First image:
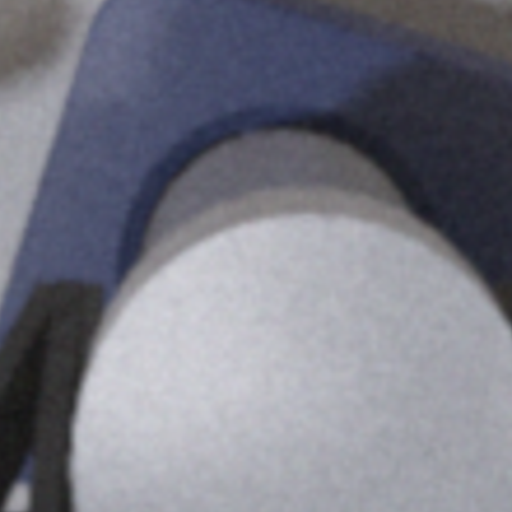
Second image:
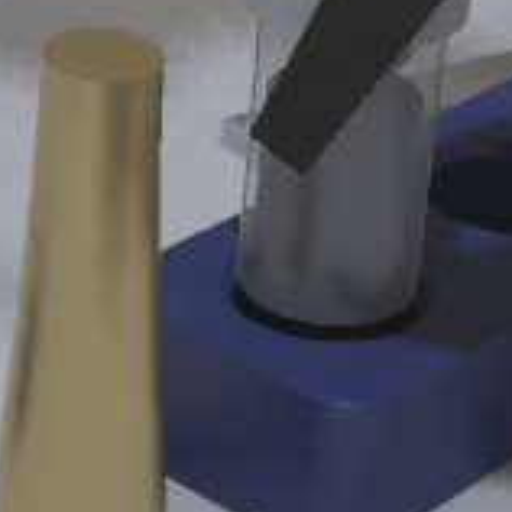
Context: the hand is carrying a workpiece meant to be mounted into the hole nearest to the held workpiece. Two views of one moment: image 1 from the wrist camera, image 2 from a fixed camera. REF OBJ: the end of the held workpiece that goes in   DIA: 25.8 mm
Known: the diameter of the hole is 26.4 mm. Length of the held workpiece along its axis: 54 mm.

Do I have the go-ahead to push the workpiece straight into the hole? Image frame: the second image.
Yes. It's lined up and straight, so guide it straight in.
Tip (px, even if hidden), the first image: [282, 274]
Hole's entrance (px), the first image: [281, 274]
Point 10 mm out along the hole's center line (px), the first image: [284, 300]
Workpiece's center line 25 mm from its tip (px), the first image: [293, 345]
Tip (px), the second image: [325, 284]
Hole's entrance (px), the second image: [325, 286]
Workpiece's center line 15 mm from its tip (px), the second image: [335, 191]
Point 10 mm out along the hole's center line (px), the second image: [331, 224]
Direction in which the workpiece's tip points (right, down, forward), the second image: [-0.12, 0.85, 0.52]
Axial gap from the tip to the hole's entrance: 0 mm
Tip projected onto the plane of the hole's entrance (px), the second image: [325, 286]
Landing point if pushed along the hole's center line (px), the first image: [282, 274]
